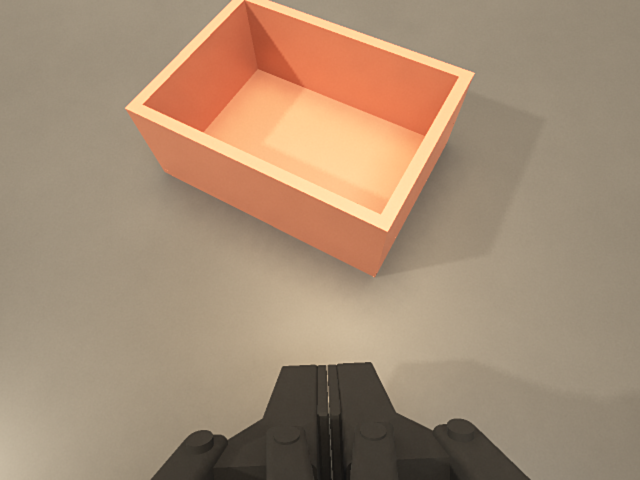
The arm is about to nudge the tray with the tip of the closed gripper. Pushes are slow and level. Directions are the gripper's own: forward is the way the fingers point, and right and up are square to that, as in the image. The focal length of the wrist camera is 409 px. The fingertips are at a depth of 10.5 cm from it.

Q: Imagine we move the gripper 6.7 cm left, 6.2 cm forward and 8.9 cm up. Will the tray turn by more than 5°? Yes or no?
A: Yes

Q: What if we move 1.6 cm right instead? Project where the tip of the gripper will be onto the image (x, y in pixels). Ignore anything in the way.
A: (389, 400)
